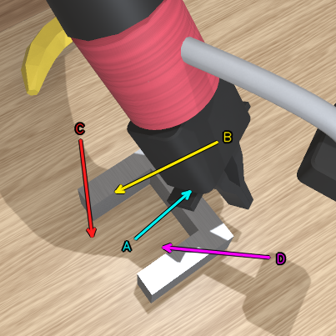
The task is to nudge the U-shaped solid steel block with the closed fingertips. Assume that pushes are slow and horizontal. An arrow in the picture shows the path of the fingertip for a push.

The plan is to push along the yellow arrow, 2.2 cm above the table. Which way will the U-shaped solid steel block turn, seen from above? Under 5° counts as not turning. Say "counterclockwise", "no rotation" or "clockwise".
counterclockwise

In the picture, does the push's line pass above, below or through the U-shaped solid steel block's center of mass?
Above it

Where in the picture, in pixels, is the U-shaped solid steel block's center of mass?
(161, 213)

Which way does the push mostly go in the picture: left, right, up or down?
left
